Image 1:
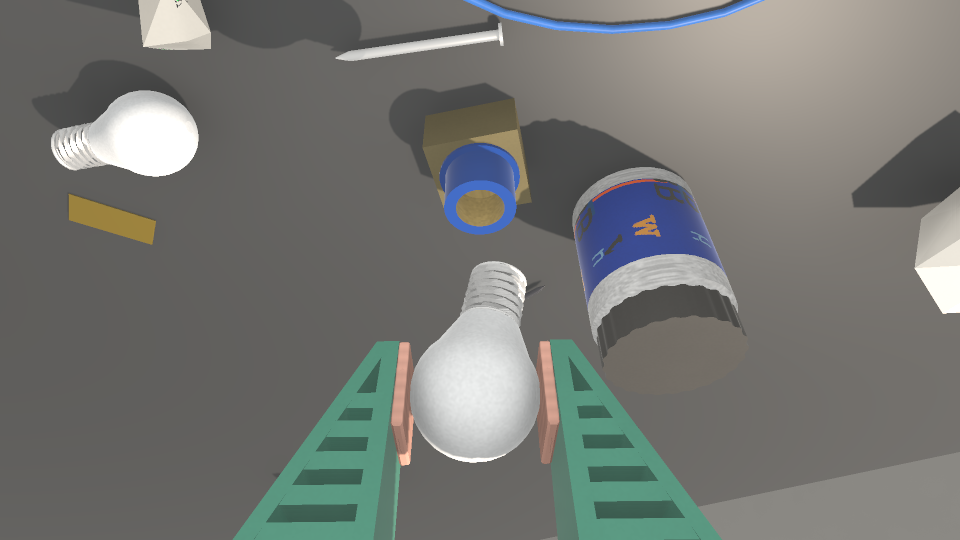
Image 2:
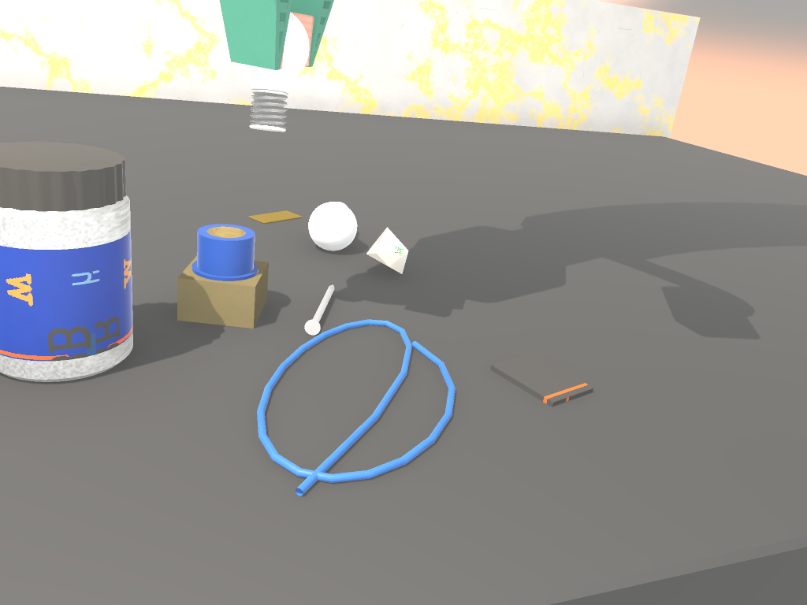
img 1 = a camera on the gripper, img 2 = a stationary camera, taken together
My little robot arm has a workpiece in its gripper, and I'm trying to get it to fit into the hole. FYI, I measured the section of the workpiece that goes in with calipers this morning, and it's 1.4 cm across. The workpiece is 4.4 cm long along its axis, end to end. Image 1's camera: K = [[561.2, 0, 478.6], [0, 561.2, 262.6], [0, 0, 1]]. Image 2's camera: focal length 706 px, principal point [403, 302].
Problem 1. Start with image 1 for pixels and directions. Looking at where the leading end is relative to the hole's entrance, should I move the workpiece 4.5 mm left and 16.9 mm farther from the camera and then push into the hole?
No. Swing the workpiece's back end 11 deg right and 4 deg closer to the camera, pivoting on its leading end. Then make that move, and slide it straight in.
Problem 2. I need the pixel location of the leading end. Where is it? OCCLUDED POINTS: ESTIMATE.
[498, 278]
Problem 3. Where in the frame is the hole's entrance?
[480, 208]
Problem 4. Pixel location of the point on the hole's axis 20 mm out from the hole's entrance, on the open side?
[481, 254]
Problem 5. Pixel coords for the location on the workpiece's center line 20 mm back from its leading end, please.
[484, 350]
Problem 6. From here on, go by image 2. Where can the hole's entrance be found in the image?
[226, 232]
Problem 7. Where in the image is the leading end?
[267, 129]
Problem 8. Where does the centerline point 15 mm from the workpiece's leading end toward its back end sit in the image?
[270, 88]
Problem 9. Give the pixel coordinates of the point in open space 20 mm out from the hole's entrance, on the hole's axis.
[227, 183]
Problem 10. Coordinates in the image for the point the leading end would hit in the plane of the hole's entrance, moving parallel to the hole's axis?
[262, 241]
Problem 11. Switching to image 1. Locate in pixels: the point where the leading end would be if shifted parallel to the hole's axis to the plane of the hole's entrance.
[493, 164]
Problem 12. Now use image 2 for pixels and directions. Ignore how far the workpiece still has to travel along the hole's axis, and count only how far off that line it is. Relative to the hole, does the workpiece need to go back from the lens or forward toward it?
Back from the lens, 10.3 mm.
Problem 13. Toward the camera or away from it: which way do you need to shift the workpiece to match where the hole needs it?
Away
